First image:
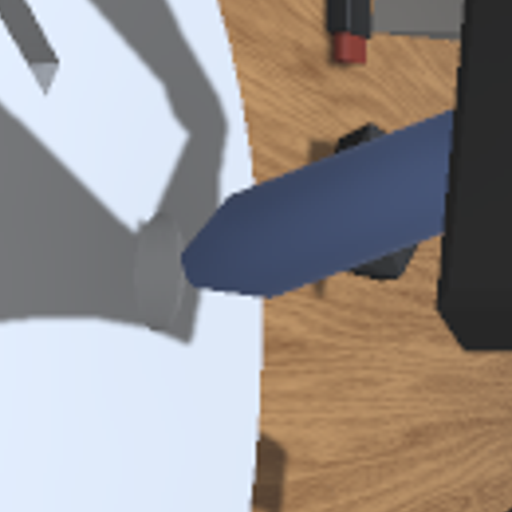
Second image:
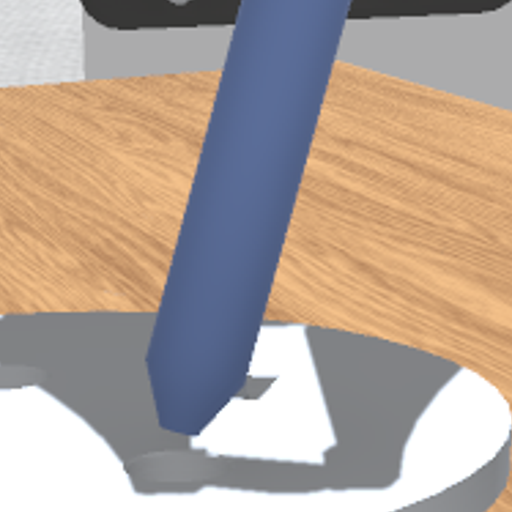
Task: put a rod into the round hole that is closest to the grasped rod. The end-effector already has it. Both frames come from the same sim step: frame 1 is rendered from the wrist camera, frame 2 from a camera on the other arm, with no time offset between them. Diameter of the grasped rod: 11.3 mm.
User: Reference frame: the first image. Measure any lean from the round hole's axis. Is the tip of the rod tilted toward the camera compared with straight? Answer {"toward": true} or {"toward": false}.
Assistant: {"toward": false}

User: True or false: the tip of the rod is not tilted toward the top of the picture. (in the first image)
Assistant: True

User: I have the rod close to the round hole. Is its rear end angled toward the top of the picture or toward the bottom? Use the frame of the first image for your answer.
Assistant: Top
